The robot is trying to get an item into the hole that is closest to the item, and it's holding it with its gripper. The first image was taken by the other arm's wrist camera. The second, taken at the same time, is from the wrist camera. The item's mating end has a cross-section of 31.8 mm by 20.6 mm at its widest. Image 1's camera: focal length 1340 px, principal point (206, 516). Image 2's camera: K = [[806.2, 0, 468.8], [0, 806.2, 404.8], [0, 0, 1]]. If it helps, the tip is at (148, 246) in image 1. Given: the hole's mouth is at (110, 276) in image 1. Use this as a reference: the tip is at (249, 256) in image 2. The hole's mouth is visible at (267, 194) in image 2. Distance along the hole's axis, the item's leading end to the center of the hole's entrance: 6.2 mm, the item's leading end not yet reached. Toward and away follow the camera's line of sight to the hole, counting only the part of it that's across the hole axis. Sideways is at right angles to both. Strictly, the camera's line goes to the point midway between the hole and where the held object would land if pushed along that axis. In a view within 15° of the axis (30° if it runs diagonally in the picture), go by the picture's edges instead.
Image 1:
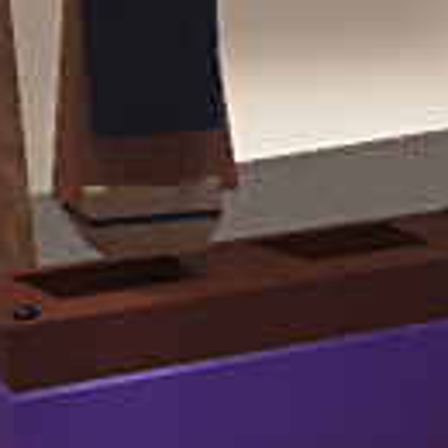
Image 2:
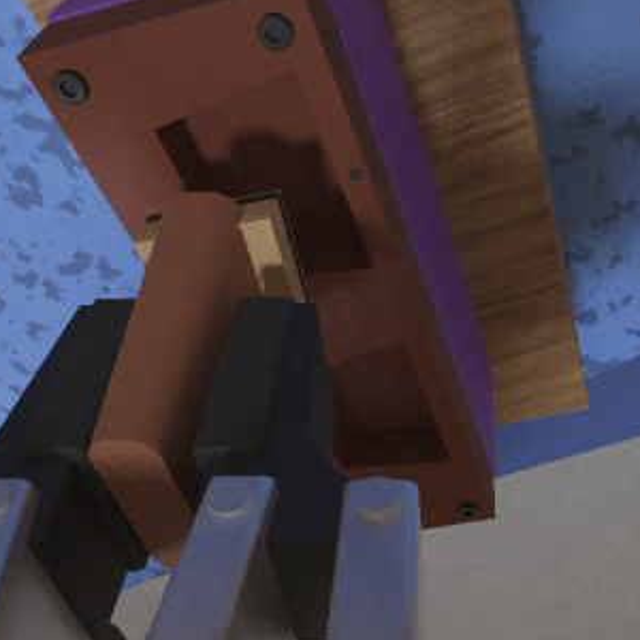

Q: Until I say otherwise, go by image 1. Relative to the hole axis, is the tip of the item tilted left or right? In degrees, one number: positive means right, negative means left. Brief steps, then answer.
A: Tip at (148, 246)
20 mm back along its center line: (143, 145)
If it were straight, that would be at (141, 144)
The difference has a component of 2.1 px right
At about 5.12 px/mm, that's 2.1 / 5.12 = 0.4 mm
Its back end leans asin(0.4 / 20) = 1° that way, so its tip points left
So: -1

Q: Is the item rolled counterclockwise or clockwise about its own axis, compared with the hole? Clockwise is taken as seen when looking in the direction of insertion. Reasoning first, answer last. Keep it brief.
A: Across its tip, its midline runs from (91, 251) to (203, 241)
Matched to the hole, that would run from (94, 253) to (200, 239)
So it's rolled about 9° clockwise
So: clockwise

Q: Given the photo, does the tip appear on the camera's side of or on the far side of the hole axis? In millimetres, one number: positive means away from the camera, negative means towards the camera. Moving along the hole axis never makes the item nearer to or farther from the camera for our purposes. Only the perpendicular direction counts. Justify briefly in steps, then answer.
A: Image 1: tip at (148, 246), hole at (110, 276)
Image 2: tip at (249, 256), hole at (267, 194)
Let g be the gap along the axis, d the offset away from image 1's camera, and s the offset to the right in image 1
s ≈ 8.1 mm
In image 1 it looks 5.4 mm out along the axis: 0.97 g + 0.23 d = 5.4
In image 2 it looks 0.3 mm across the axis (right is positive): 0.94 d + 0.33 s = 0.3
Solving: g = 6.2 mm, d = -2.5 mm
So: -2.5

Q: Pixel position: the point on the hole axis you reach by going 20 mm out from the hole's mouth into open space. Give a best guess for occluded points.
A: (102, 177)

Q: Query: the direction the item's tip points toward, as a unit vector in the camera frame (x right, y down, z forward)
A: [0.03, 0.90, 0.44]

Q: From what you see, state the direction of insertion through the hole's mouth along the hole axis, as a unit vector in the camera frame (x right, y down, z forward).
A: [0.05, 0.91, 0.40]

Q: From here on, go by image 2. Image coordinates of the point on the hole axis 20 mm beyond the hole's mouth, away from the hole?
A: (244, 266)

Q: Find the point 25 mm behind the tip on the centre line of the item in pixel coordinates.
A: (212, 359)

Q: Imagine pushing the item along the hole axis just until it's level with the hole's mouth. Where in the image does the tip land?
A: (256, 235)

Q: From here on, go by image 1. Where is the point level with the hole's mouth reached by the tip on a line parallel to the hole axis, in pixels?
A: (150, 276)

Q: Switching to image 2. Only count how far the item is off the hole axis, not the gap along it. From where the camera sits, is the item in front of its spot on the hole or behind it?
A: behind

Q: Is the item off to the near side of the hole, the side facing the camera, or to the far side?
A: far
